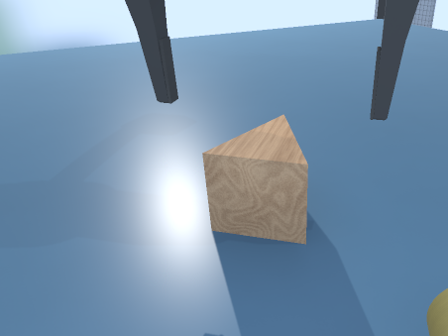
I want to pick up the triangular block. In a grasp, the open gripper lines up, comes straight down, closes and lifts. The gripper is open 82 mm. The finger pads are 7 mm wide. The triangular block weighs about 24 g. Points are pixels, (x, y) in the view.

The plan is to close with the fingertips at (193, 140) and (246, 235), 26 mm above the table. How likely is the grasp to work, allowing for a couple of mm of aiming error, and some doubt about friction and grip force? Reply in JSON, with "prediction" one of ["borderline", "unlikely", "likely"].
{"prediction": "borderline"}
